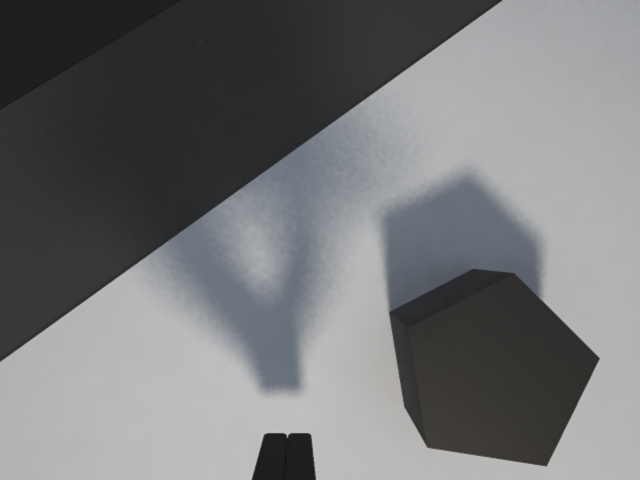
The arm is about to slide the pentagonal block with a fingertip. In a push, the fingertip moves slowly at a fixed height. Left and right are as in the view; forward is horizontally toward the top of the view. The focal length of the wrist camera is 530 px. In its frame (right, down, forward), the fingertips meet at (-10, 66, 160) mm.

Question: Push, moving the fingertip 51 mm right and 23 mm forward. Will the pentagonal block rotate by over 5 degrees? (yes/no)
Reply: no

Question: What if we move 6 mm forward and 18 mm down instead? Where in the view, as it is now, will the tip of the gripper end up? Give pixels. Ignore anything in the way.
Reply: (290, 419)
